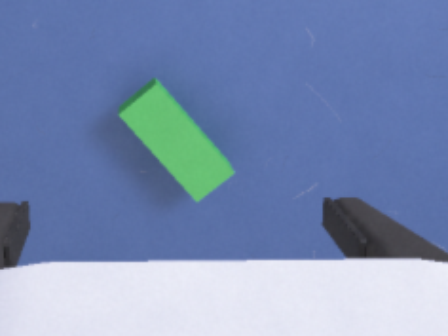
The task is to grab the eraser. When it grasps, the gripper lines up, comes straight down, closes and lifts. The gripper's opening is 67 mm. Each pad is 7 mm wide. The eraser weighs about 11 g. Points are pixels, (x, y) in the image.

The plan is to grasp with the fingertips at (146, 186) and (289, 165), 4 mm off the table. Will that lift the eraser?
No.
